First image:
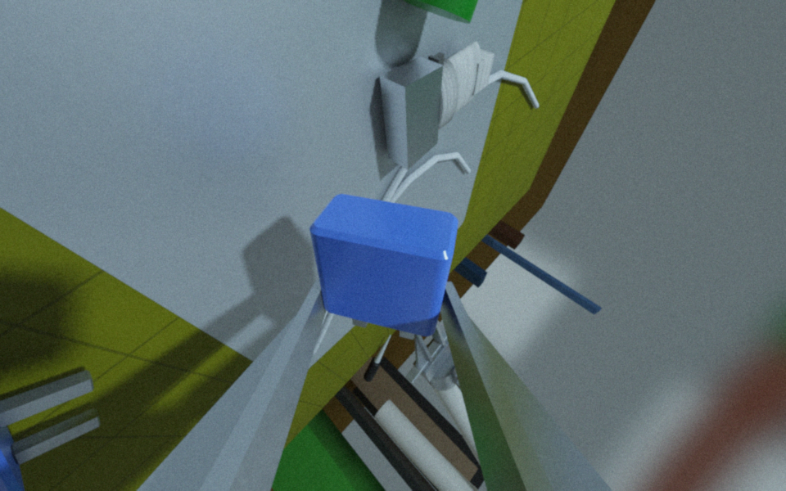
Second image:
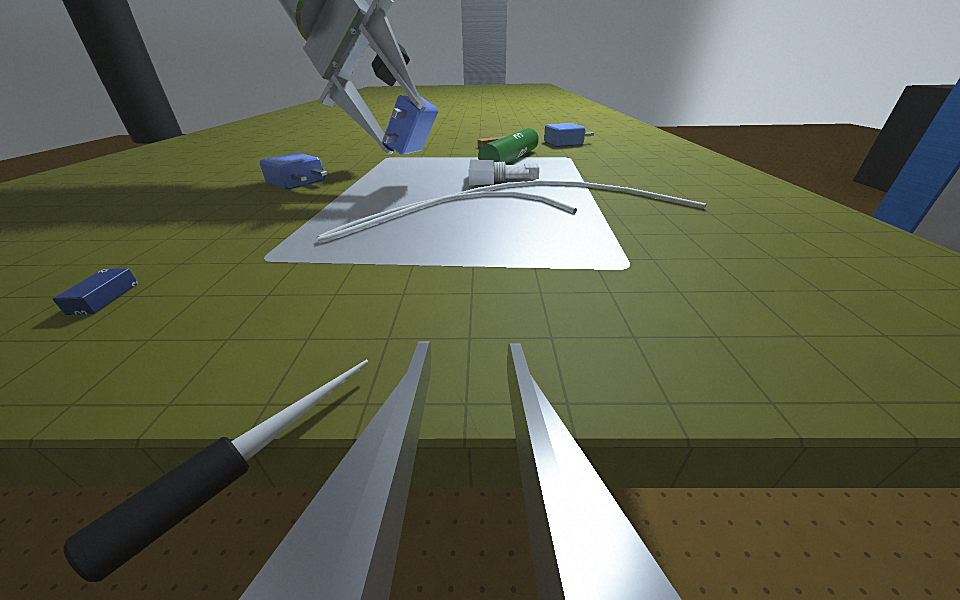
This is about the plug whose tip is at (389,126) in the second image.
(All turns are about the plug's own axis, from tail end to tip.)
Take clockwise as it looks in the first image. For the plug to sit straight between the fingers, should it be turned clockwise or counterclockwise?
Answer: Counterclockwise
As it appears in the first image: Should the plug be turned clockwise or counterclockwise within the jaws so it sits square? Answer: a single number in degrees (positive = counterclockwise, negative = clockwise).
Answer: +15.0
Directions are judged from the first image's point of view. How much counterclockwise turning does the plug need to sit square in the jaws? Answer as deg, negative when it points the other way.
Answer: +15.0
